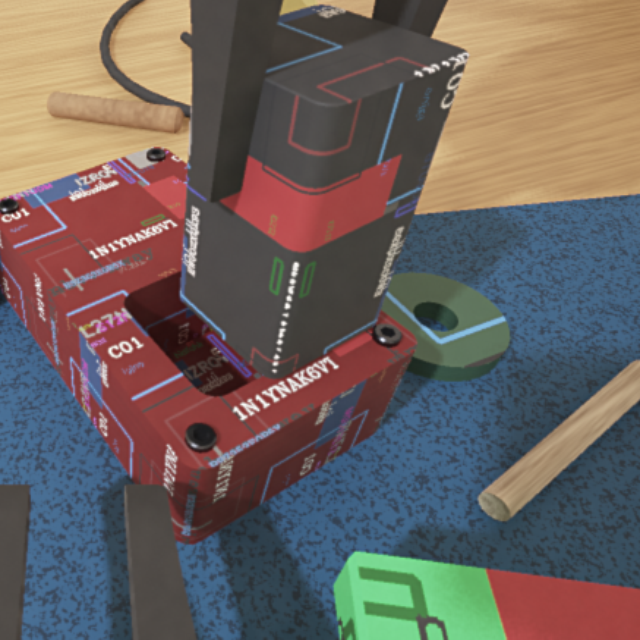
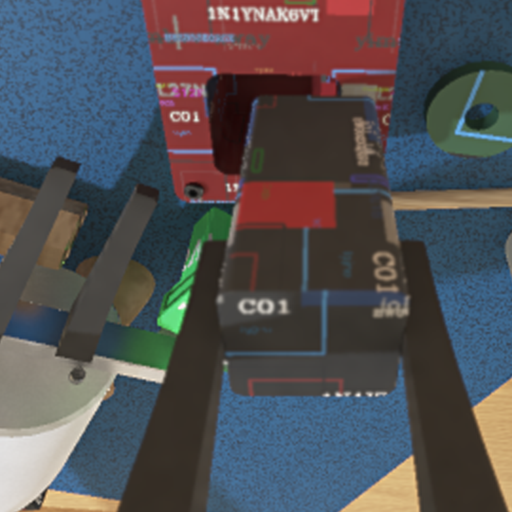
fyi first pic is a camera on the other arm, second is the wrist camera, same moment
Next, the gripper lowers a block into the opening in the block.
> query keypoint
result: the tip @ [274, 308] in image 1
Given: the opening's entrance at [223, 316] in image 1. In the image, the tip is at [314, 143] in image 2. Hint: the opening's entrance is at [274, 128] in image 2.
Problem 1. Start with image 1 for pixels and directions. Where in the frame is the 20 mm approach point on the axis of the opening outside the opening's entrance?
[235, 243]

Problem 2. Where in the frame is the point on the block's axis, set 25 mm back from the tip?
[293, 211]

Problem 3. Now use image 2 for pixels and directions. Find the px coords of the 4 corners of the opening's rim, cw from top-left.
[203, 72], [342, 75], [336, 176], [215, 175]

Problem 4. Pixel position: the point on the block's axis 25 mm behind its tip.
[314, 214]

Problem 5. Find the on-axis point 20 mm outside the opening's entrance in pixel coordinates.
[269, 184]

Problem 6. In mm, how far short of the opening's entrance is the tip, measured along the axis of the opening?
1 mm

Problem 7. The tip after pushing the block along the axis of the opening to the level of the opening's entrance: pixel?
[314, 141]

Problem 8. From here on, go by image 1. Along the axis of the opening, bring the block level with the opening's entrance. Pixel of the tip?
[274, 310]

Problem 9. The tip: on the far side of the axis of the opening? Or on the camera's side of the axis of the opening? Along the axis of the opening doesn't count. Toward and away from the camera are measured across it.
Far side

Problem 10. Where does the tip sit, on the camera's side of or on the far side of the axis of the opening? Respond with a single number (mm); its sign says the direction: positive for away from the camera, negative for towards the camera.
5

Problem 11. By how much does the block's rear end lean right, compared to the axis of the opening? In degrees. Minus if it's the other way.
-1

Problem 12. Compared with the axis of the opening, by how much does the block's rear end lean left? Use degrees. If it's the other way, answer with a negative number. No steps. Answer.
1

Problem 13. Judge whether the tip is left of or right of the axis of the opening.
Right

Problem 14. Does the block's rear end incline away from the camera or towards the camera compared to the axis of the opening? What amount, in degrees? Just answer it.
1° away

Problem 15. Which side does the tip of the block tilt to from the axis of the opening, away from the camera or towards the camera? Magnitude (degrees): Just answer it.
1° towards

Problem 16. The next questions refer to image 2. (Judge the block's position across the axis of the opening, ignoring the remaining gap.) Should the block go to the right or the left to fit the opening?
It should go to the left.

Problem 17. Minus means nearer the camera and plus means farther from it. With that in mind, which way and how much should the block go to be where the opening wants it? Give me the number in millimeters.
-4 mm

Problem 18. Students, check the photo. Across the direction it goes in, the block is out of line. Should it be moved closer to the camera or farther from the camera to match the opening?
Closer
